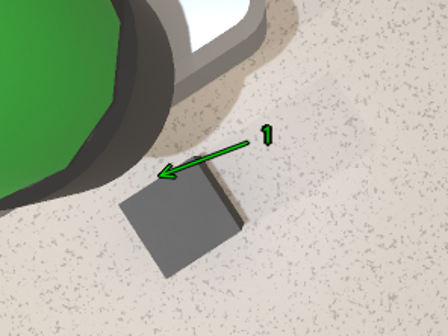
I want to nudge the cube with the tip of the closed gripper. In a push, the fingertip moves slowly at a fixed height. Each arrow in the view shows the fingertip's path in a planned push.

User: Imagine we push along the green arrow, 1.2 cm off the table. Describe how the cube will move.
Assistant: It slides, and turns counterclockwise by about 40° (seen from above).

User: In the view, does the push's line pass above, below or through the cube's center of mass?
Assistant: Above it

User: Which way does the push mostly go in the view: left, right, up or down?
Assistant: left

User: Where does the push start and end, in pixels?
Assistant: From (247, 142) to (160, 175)
